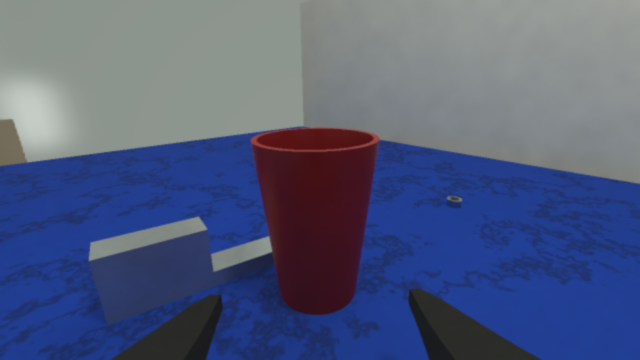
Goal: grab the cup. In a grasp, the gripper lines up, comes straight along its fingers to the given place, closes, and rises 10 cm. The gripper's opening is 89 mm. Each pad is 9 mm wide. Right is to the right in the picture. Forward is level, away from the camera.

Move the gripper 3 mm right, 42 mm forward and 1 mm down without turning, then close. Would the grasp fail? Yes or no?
Yes
